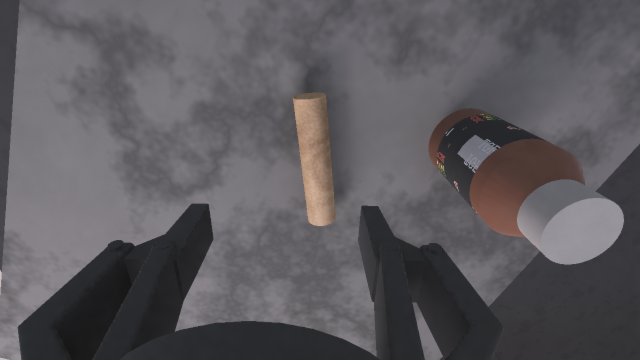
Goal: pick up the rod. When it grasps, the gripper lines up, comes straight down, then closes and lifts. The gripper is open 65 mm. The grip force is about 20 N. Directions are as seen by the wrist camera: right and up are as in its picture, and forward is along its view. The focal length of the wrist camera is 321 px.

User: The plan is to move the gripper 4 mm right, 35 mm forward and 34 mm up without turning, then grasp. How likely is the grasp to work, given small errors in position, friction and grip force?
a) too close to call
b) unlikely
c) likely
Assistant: b

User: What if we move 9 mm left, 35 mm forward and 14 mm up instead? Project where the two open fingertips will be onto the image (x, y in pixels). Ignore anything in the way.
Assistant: [216, 187] and [335, 189]

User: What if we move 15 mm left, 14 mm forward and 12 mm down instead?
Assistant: [190, 242] and [326, 244]
